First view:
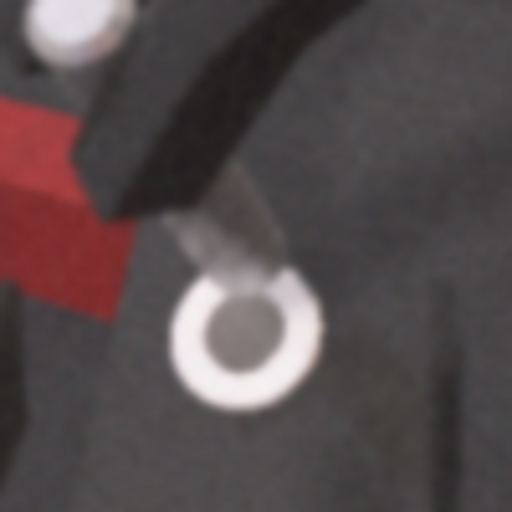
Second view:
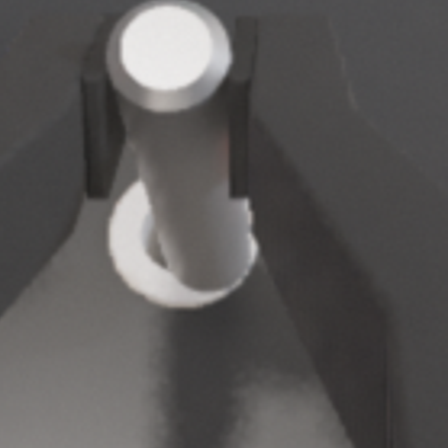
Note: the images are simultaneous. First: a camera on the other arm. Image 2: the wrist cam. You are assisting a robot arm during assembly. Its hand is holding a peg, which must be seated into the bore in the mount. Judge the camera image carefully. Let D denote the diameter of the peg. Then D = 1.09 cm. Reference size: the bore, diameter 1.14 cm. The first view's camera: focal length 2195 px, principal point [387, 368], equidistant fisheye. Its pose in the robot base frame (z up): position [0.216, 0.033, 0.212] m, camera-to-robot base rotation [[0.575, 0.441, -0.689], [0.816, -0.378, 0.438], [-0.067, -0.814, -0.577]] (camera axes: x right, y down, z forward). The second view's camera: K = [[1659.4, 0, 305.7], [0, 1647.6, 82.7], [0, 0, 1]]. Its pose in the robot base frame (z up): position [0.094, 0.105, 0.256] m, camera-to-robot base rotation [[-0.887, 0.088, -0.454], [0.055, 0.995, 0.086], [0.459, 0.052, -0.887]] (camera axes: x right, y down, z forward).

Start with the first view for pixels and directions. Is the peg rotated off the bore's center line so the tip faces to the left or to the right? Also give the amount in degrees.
3.6° left
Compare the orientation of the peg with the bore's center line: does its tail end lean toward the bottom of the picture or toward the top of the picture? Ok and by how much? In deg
2.2° up
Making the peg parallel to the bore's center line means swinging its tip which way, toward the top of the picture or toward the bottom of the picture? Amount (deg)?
2.2° up
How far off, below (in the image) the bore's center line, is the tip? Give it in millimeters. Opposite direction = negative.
-7
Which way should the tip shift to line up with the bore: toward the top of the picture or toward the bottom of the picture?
Down
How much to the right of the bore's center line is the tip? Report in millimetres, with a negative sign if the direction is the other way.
3
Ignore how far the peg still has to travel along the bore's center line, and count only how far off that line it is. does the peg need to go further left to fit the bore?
yes
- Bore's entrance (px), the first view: [244, 332]
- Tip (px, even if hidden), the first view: [248, 260]
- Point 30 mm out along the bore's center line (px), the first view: [163, 256]
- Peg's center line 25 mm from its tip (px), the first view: [193, 181]
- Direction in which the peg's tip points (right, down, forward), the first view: [0.19, 0.32, 0.93]
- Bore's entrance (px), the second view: [183, 232]
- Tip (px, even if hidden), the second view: [209, 254]
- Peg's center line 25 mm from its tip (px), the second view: [196, 194]
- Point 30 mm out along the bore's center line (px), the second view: [165, 142]
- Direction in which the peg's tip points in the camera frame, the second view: [0.00, 0.36, 0.93]
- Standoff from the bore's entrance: 9 mm
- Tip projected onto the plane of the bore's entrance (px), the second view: [212, 276]
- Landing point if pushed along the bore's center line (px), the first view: [268, 281]
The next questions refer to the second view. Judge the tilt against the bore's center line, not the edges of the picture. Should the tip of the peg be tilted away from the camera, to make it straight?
No
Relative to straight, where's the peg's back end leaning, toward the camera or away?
It's leaning toward the camera.
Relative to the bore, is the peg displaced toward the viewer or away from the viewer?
Toward the viewer
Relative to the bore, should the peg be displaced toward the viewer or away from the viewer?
Away from the viewer
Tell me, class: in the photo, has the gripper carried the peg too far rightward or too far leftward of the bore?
It has carried it too far rightward.
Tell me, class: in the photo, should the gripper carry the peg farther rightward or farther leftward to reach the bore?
It should carry it farther leftward.
